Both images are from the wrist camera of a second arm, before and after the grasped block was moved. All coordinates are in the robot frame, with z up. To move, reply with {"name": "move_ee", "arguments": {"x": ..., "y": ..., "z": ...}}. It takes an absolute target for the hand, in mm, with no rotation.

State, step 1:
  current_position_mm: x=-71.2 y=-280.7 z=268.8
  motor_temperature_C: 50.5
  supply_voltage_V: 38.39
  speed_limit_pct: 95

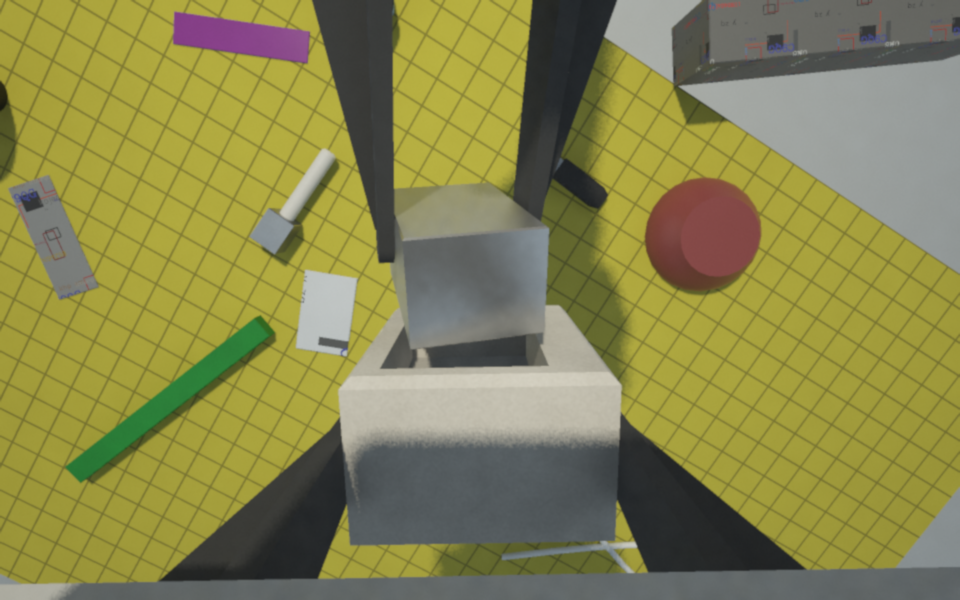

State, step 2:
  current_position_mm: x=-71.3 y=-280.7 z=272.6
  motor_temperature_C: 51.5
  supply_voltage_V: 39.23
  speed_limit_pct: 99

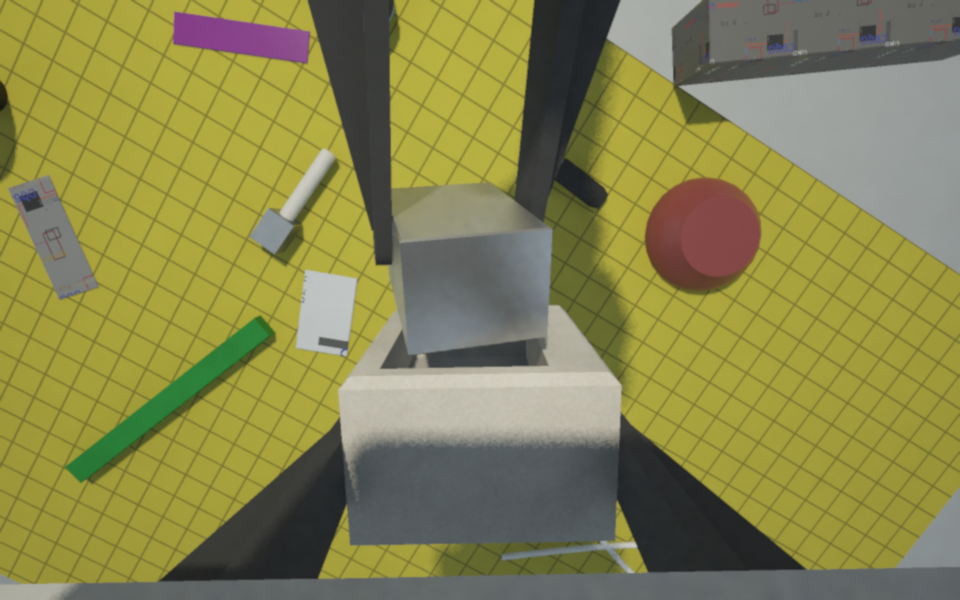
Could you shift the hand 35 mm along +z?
{"name": "move_ee", "arguments": {"x": -71.3, "y": -280.7, "z": 307.6}}
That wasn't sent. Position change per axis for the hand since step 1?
x=-0.1 y=0.0 z=3.8
